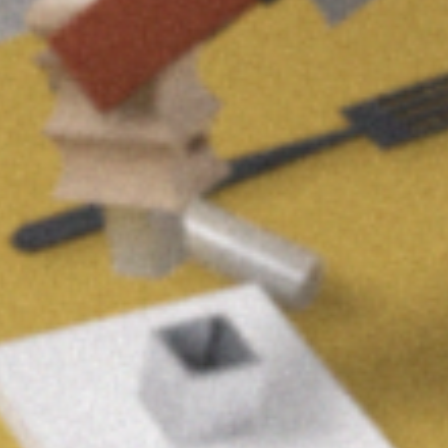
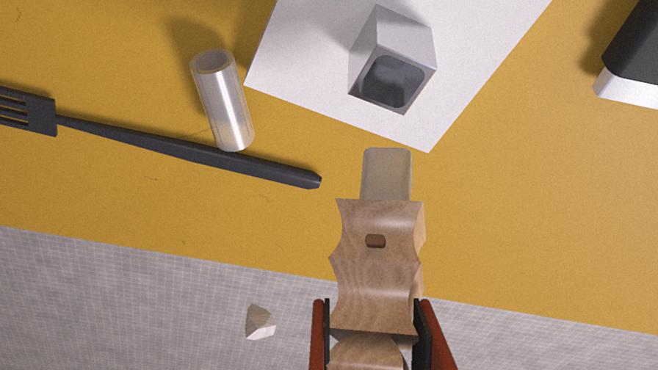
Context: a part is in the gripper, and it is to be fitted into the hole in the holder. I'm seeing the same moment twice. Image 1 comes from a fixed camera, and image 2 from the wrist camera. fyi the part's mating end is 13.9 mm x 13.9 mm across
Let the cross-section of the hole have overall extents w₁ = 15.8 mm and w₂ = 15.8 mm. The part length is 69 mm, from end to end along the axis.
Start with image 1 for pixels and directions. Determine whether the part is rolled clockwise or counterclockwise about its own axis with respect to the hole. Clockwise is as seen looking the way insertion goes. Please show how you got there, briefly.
Across its tip, its midline runs from x=125, y=262 to x=177, y=267
Matched to the hole, that would run from x=137, y=256 to x=165, y=273
So it's rolled about 33° counterclockwise
Final answer: Counterclockwise
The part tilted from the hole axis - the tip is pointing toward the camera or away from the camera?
Toward
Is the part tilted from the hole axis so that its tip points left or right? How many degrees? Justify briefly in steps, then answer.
Tip at x=151, y=265
30 mm back along its center line: x=135, y=142
If it were straight, that would be at x=169, y=160
The difference has a component of 37.8 px left
At about 4.64 px/mm, that's 37.8 / 4.64 = 8.1 mm
Its rear end leans asin(8.1 / 30) = 16° that way, so its tip points right
Final answer: Right, 16 deg
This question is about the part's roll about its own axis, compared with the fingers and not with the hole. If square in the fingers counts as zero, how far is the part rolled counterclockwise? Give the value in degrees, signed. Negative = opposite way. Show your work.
Across its tip, its midline runs from x=125, y=262 to x=177, y=267
Square in the fingers, that would run from x=129, y=260 to x=174, y=270
So it's rolled about 10° counterclockwise
Final answer: +10
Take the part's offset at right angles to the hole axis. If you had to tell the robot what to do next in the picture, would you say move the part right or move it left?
I'd say move it right.
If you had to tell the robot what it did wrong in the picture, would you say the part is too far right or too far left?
I'd say it's too far left.
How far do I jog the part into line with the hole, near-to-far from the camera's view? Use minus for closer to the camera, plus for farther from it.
-9.0 mm
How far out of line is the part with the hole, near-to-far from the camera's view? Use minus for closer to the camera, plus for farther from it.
+9.0 mm
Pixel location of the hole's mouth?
x=207, y=345
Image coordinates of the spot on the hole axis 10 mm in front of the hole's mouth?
x=213, y=312
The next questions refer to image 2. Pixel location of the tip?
x=388, y=157
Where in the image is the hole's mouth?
x=391, y=82
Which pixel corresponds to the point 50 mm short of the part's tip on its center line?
x=376, y=328
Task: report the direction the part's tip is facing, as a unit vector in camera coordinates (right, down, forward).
[0.11, -0.92, 0.37]
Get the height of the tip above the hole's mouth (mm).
13.0 mm
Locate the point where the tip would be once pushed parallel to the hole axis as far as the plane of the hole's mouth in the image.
x=387, y=128
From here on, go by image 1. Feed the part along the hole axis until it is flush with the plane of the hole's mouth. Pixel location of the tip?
x=144, y=308
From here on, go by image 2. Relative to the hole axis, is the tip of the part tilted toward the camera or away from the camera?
Toward
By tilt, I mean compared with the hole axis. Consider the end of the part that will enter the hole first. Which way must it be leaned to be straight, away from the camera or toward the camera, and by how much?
Away from the camera, 21°
